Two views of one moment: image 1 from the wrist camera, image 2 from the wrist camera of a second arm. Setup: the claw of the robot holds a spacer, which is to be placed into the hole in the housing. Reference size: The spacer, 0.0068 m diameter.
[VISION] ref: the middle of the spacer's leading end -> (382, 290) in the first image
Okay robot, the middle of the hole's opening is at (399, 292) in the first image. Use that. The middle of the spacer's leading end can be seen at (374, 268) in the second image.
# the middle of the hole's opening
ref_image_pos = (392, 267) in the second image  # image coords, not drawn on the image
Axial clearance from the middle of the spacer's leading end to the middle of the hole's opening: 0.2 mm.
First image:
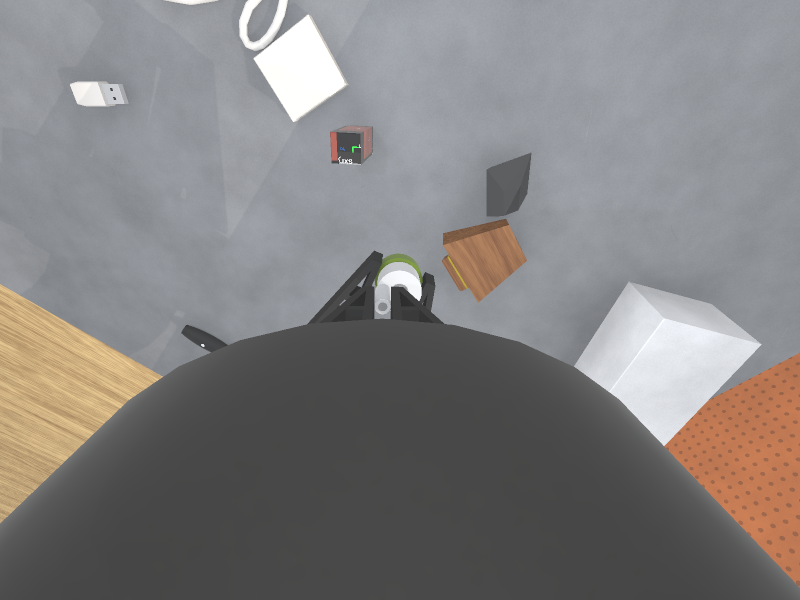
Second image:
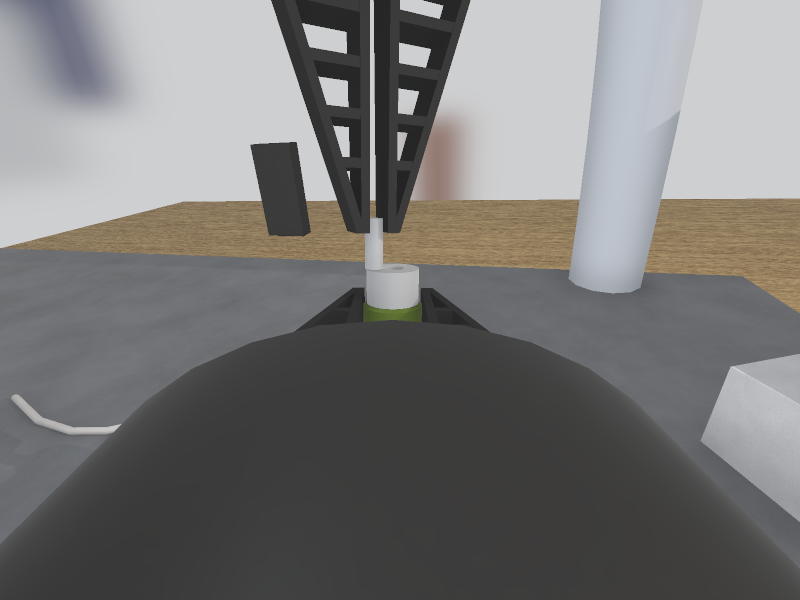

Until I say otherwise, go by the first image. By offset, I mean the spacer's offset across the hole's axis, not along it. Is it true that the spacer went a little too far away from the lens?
No
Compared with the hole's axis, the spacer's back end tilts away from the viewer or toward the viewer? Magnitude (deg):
Toward, 1.0°
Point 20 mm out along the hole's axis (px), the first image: (400, 310)
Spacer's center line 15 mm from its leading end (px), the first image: (382, 303)
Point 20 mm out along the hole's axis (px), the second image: (392, 215)
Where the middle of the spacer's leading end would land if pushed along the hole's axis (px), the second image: (374, 269)
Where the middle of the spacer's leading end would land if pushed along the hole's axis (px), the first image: (382, 290)
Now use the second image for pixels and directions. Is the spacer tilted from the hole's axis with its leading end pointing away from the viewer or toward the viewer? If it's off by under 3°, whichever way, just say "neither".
neither
